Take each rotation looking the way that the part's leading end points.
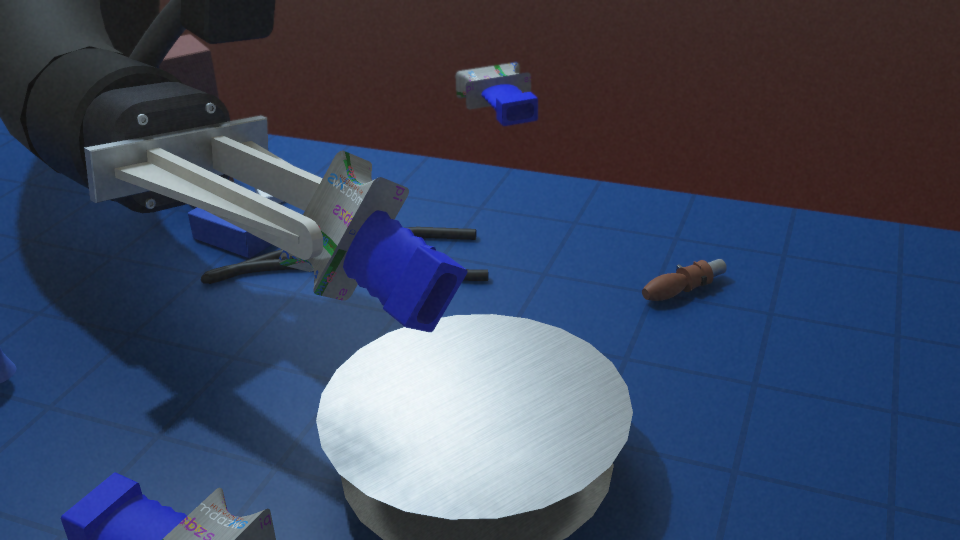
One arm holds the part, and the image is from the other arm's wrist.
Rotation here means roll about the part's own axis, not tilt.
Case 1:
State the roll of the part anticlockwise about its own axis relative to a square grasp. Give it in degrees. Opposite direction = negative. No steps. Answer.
28

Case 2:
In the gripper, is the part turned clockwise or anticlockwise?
anticlockwise
